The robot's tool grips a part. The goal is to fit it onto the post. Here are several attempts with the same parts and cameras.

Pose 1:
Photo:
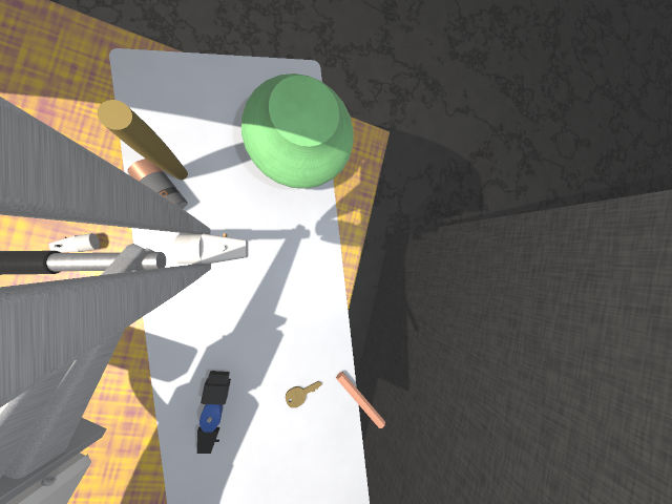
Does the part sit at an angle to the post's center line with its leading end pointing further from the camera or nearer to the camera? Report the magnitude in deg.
1° nearer
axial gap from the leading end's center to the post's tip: 9.6 mm

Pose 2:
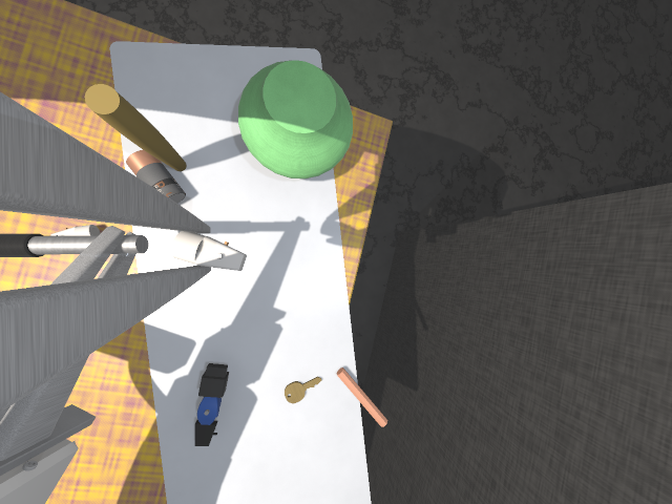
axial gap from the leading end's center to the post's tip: 16.7 mm

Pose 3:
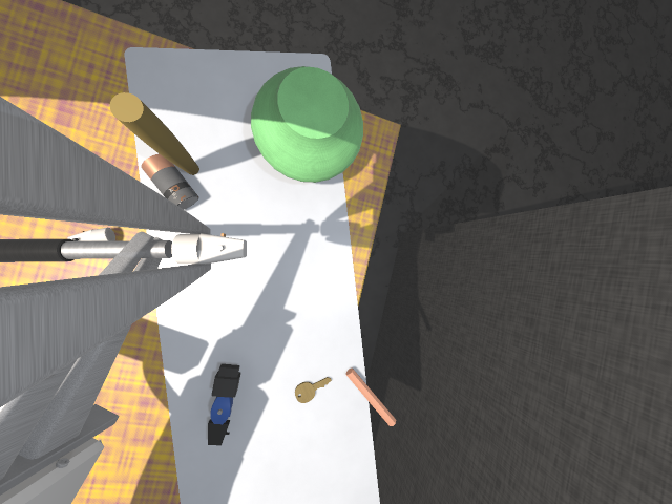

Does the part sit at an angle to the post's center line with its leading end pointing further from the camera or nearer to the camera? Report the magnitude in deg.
0°
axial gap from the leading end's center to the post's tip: 5.2 mm

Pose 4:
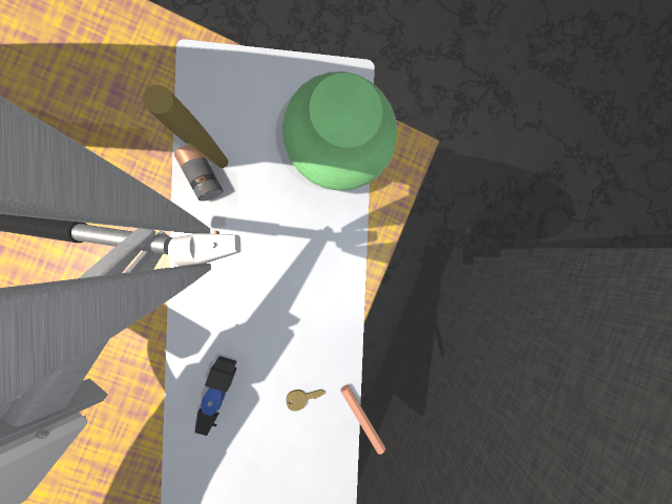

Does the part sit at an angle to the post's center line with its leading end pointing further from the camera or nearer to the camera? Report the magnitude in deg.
6° further
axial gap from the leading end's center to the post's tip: 3.9 mm

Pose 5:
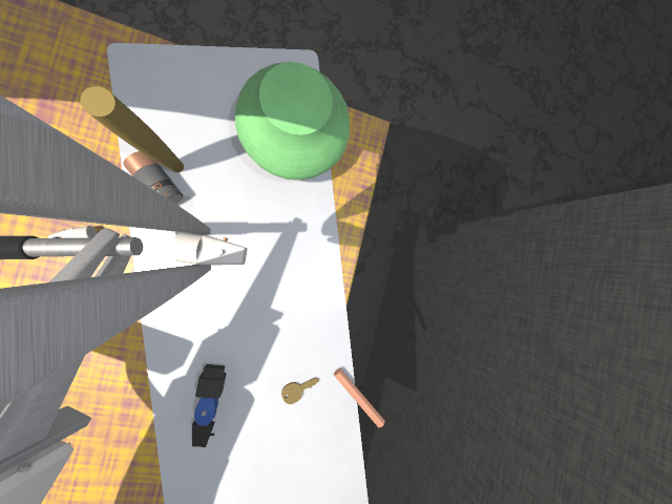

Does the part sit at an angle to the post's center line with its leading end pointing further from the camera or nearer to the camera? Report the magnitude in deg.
0°
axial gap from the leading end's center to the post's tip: 19.6 mm

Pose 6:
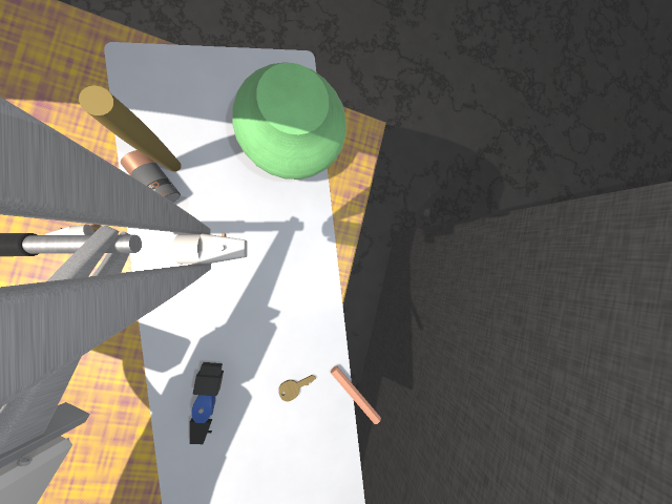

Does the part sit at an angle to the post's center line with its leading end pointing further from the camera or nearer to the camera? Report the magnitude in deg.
1° nearer
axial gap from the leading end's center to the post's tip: 21.7 mm

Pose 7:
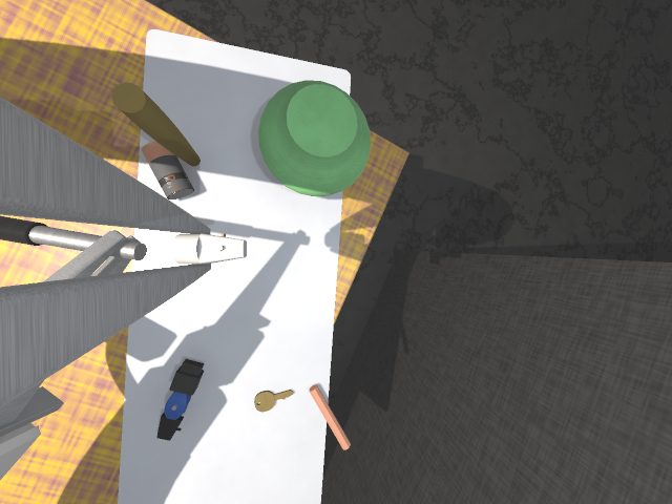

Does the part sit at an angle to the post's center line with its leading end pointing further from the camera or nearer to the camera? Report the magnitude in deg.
2° further
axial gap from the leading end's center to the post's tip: 18.4 mm

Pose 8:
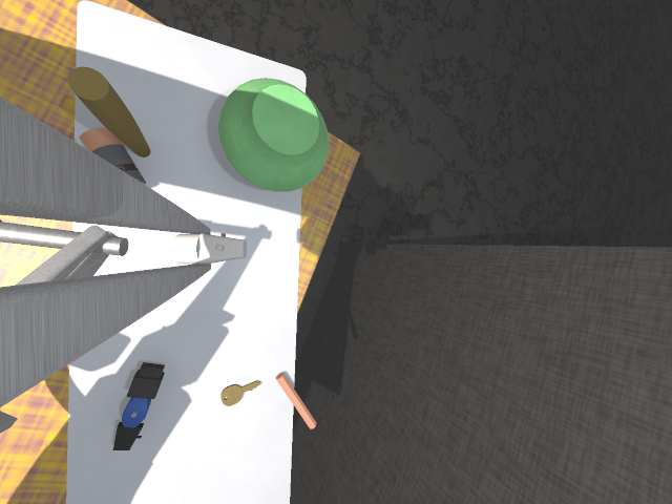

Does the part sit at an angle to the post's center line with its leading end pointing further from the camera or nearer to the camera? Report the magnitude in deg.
14° further
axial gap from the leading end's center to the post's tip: 25.8 mm
